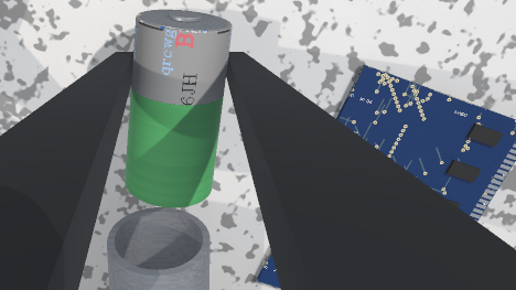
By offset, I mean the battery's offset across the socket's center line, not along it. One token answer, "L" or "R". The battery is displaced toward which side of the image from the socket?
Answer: R

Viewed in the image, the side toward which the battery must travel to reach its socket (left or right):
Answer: Left

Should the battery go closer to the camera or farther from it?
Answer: Closer

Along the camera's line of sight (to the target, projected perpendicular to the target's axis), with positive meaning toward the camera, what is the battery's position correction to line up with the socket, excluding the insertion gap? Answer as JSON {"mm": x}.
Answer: {"mm": 4}

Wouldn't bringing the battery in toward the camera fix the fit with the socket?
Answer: Yes

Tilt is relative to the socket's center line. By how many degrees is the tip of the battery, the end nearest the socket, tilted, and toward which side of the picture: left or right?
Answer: 5.3° to the left
